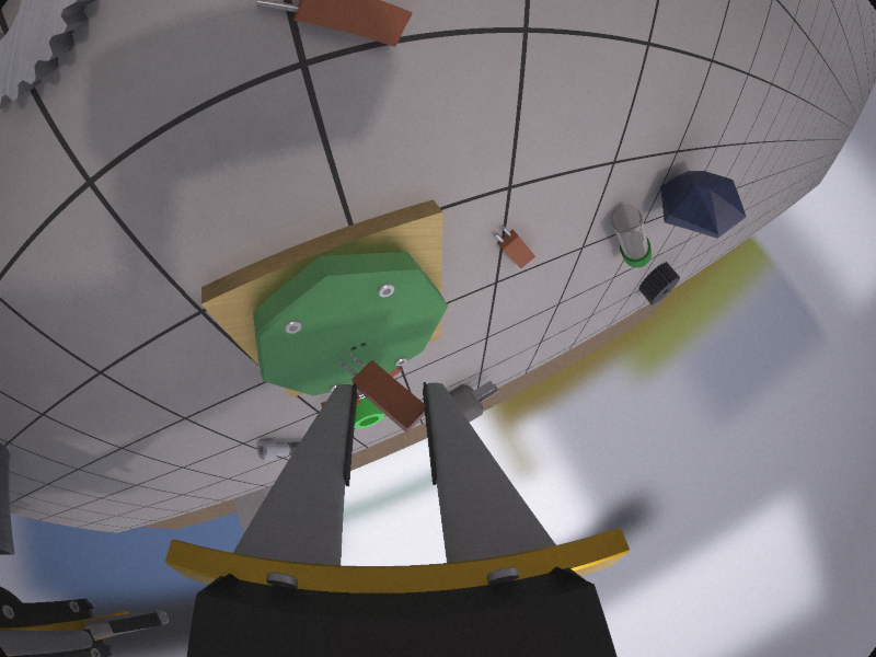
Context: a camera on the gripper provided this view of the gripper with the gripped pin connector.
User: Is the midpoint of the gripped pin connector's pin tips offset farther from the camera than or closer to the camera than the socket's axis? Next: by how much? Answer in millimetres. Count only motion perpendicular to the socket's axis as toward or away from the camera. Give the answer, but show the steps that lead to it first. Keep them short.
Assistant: Leading end at (344, 356), socket at (358, 346)
Gap along the axis ≈ 8.5 mm
Pushed straight in, it lands at (336, 332)
Its miss has a component of 20.9 px closer to the camera
Scale that way ≈ 1.71 px/mm
Offset = 20.9 / 1.71 = 12.2 mm
=> 12.2 mm closer
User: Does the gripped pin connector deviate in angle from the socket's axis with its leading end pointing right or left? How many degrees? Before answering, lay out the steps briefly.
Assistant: Leading end at (344, 356)
20 mm back along its center line: (395, 402)
If it were straight, that would be at (368, 419)
The difference has a component of 32.1 px right
At about 3.81 px/mm, that's 32.1 / 3.81 = 8.4 mm
Its tail end leans asin(8.4 / 20) = 25° that way, so its leading end points left
=> 25° left
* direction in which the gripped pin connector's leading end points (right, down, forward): [-0.77, -0.57, 0.30]
